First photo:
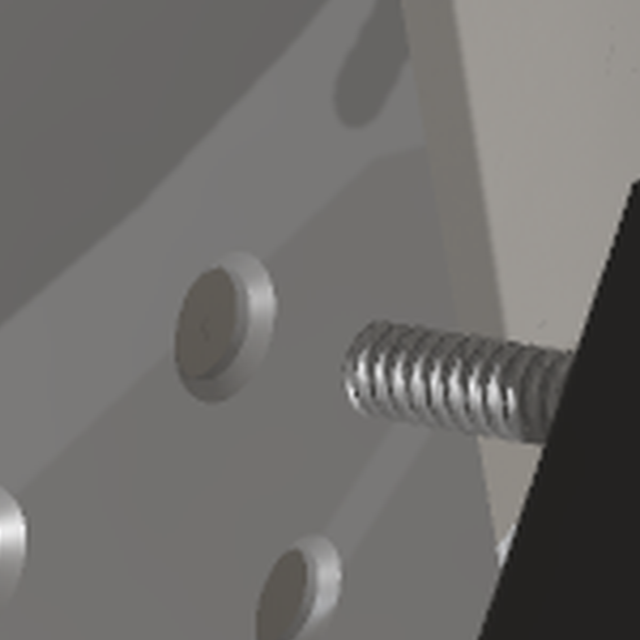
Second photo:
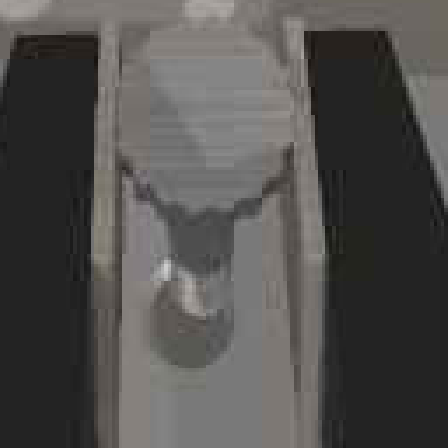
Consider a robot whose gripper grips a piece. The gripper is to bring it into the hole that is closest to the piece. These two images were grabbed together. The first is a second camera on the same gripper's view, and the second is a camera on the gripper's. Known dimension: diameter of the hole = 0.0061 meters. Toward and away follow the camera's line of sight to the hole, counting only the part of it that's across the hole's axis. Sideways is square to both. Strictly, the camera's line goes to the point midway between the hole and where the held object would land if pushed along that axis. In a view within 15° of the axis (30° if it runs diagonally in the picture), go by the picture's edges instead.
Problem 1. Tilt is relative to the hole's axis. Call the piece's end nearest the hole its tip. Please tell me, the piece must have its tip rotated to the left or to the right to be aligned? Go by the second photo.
To the left.
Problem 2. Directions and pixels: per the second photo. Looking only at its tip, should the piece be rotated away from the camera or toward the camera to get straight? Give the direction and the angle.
Toward the camera, 3°
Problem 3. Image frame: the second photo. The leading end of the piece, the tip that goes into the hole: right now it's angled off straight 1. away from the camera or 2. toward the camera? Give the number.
1
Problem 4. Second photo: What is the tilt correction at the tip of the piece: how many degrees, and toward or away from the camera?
3° toward the camera
